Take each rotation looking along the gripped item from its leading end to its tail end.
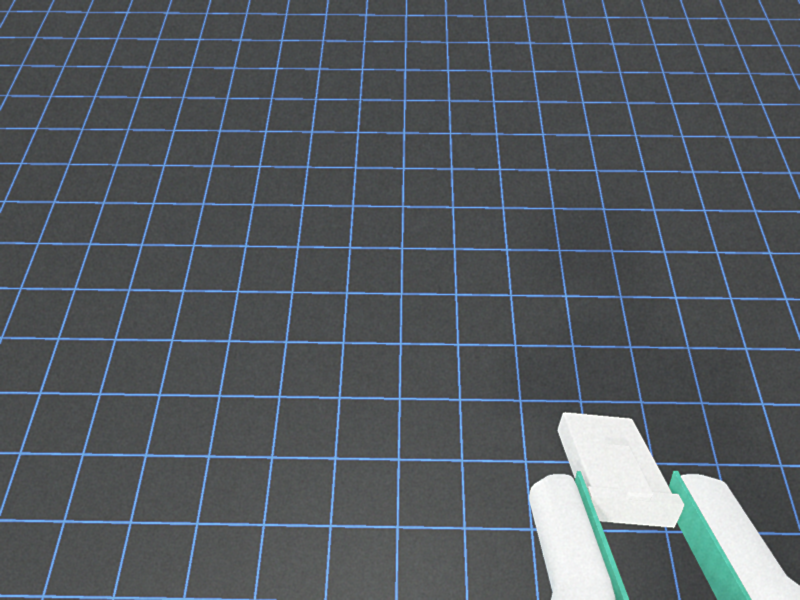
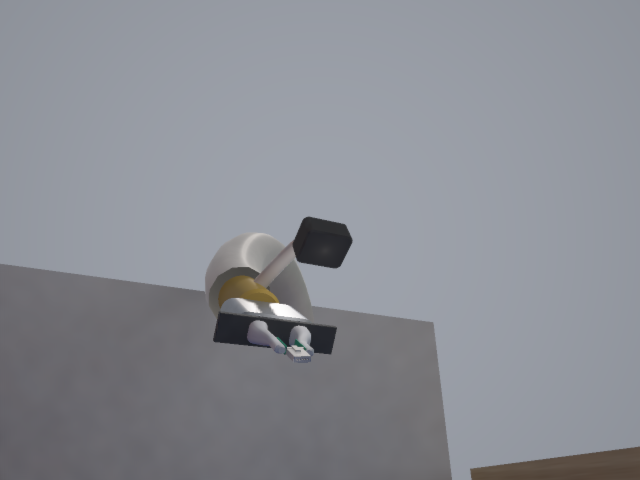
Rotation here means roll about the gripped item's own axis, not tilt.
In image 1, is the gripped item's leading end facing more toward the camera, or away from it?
away
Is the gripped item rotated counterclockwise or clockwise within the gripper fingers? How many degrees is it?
counterclockwise, 6.7°
